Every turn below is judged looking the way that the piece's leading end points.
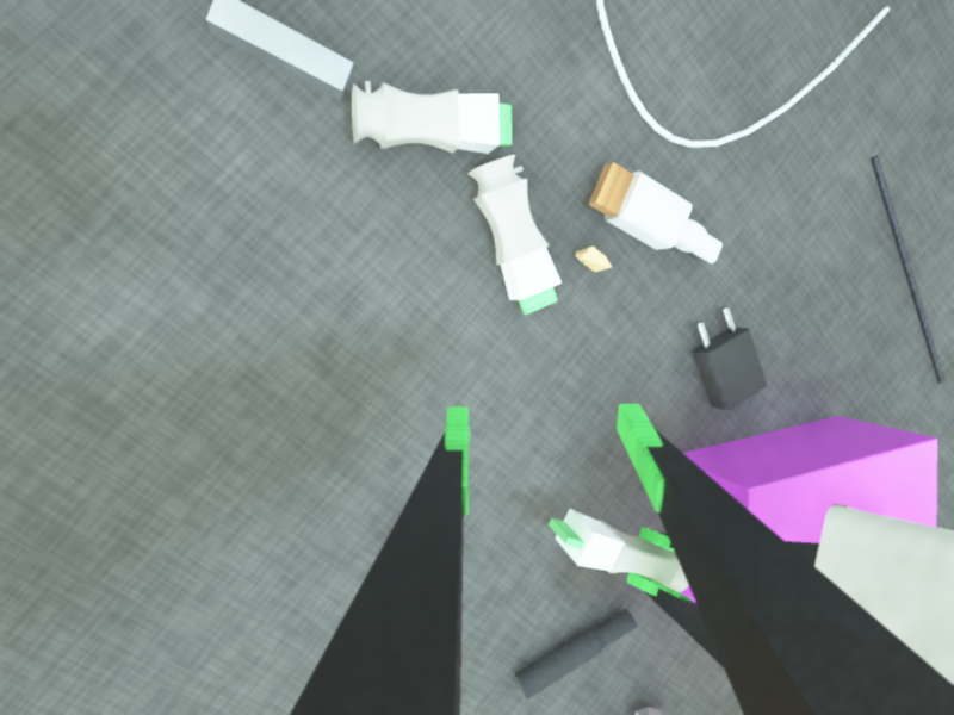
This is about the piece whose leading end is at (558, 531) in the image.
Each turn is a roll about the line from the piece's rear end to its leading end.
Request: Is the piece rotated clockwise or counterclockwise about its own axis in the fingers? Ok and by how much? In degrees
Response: 15° counterclockwise

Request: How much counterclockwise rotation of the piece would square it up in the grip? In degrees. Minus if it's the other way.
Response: -15
